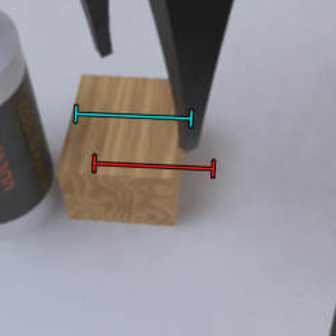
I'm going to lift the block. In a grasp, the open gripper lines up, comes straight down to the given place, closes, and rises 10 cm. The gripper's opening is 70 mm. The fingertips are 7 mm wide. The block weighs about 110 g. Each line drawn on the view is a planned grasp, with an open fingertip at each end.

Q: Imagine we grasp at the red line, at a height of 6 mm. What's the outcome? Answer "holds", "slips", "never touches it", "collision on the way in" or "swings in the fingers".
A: collision on the way in
